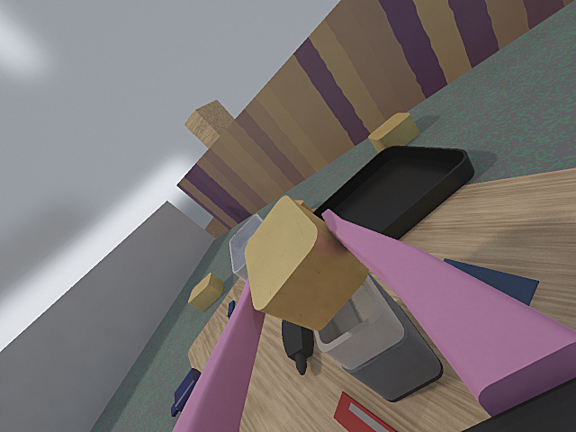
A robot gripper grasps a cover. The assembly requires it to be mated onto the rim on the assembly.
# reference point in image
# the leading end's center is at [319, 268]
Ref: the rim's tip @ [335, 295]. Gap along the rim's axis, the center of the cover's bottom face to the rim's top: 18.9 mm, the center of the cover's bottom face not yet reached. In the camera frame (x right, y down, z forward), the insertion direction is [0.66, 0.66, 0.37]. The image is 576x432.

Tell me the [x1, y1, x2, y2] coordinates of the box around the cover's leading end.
[284, 219, 376, 339]
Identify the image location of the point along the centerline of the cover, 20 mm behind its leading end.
[293, 254]
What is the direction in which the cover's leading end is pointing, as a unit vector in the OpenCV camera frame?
[0.76, 0.49, 0.44]
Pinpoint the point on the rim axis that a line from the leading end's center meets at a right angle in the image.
[316, 277]
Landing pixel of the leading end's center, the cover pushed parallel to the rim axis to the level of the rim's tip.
[337, 285]
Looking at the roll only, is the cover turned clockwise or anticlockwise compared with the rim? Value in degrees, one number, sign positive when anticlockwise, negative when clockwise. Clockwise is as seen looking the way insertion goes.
8
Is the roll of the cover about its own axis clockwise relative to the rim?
No
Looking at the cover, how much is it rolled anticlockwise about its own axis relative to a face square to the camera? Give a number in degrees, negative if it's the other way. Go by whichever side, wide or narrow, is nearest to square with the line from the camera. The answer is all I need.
-19
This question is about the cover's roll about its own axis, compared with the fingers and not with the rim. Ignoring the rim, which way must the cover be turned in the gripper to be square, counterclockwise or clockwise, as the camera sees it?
It must be turned clockwise in the gripper.
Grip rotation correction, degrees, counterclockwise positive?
-8°
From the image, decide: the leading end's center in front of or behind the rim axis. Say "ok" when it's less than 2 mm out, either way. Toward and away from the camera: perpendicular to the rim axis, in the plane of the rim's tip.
Behind
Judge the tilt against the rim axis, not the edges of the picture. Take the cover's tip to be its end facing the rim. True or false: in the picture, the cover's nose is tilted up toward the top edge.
True
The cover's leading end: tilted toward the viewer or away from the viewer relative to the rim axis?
Away
